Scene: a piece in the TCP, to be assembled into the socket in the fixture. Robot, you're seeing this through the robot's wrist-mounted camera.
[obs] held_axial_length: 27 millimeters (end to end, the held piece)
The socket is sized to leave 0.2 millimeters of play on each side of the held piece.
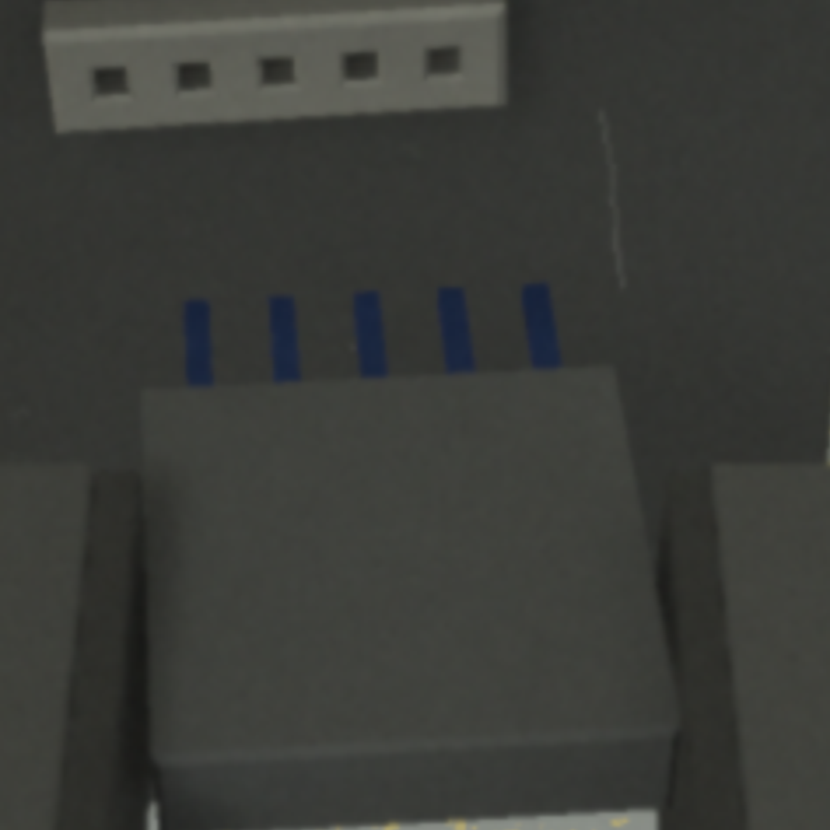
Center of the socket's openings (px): (278, 74)
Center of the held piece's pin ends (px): (366, 301)
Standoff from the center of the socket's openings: 8.5 mm
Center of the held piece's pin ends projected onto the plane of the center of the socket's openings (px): (354, 175)
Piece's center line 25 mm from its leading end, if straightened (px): (407, 750)
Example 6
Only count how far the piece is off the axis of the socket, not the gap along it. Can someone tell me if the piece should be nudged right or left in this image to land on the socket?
It should be nudged left.
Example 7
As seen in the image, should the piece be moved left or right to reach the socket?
Left
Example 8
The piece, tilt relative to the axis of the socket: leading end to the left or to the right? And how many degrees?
Left, 0.5°
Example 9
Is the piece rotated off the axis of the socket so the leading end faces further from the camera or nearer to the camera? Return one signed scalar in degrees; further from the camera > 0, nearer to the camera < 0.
-0.5
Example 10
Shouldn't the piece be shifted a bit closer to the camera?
Yes
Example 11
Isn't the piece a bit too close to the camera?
No
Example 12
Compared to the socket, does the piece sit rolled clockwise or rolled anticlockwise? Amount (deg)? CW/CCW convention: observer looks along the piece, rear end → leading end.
Clockwise, 1.4°
